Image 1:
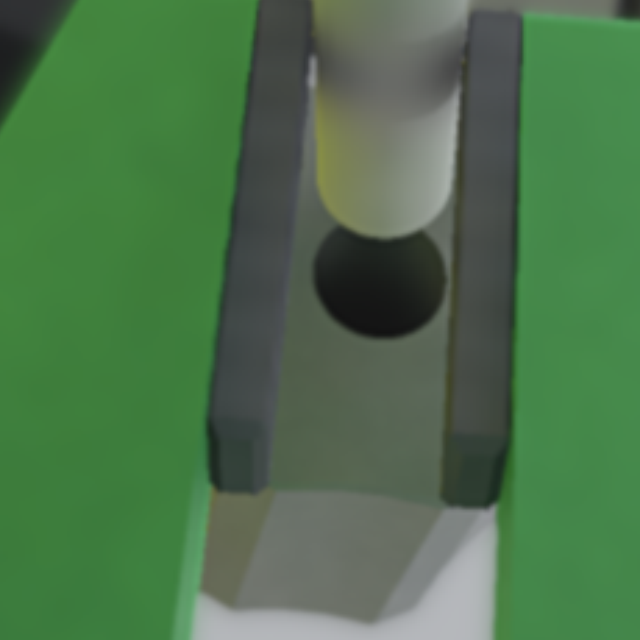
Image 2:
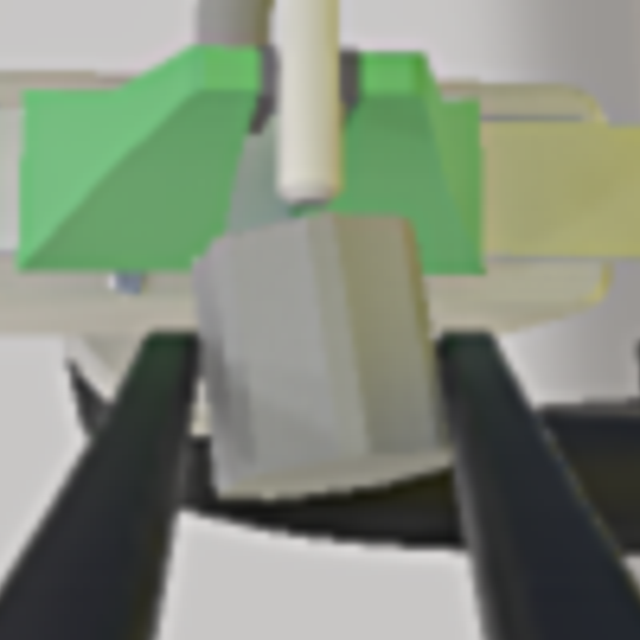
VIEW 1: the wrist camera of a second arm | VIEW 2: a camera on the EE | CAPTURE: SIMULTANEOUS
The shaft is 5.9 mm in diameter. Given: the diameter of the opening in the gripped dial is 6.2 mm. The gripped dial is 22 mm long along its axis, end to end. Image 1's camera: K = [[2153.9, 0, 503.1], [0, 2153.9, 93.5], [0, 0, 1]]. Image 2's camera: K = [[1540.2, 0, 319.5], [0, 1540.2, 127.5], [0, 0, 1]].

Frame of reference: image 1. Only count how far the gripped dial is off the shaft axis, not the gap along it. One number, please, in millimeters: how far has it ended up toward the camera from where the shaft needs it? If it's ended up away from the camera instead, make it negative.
+2.6 mm
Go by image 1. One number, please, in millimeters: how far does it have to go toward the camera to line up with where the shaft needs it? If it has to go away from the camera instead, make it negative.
-2.6 mm
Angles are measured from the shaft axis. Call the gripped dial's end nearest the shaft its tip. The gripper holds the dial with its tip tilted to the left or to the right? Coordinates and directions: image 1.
The tip is tilted to the right.
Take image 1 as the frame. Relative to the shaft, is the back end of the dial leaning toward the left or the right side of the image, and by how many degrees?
Toward the left side, 8 degrees
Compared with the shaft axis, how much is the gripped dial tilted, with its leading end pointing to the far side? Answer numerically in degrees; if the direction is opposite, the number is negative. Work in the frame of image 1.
-2
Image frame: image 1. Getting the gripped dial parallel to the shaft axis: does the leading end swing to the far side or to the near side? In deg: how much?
far side, 2°
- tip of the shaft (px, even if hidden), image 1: (384, 189)
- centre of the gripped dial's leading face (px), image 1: (380, 275)
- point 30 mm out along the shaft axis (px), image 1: (376, 426)
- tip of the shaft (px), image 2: (309, 203)
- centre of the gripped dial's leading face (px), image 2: (306, 247)
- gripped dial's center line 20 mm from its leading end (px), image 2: (336, 457)
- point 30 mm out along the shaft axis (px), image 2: (309, 530)
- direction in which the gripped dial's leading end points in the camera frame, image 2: [-0.14, -0.93, 0.34]
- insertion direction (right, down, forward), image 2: [0.00, -0.94, 0.34]
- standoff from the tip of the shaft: 3.6 mm
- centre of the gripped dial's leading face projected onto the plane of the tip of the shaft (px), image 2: (306, 211)
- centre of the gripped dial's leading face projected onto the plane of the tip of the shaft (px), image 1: (381, 242)
